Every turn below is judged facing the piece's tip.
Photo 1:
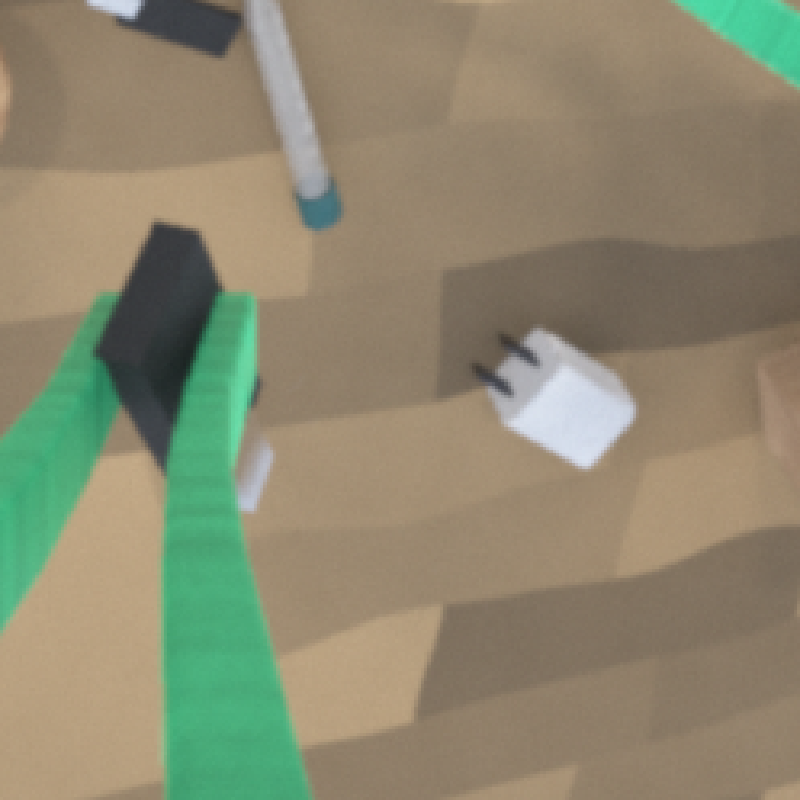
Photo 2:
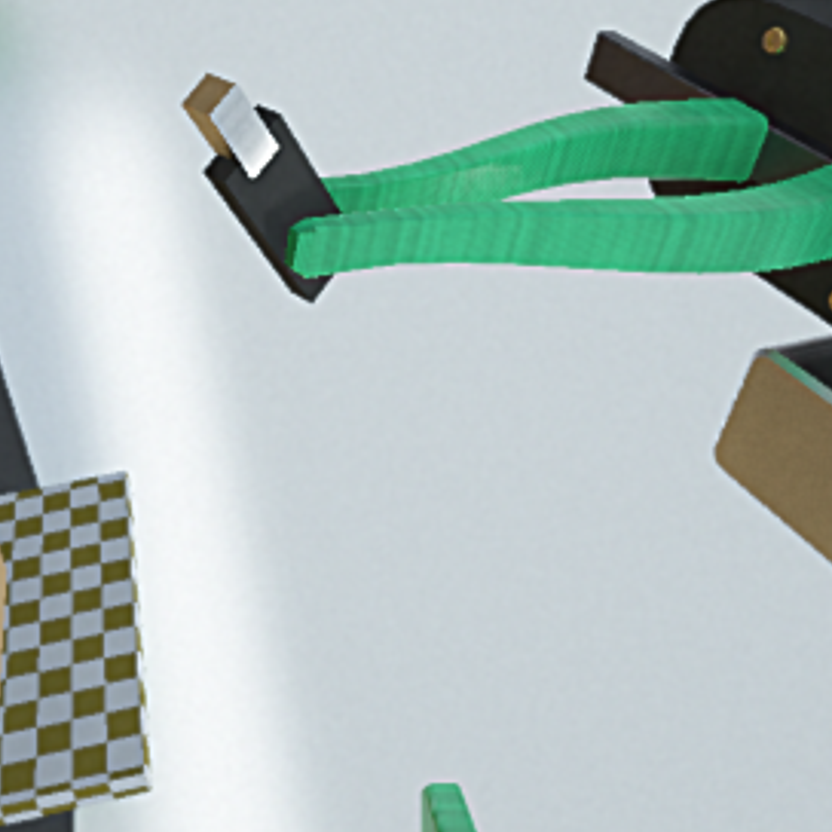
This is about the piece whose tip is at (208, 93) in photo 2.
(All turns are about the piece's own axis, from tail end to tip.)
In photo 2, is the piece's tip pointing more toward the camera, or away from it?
Toward
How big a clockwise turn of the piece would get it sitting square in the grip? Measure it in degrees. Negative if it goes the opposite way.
17
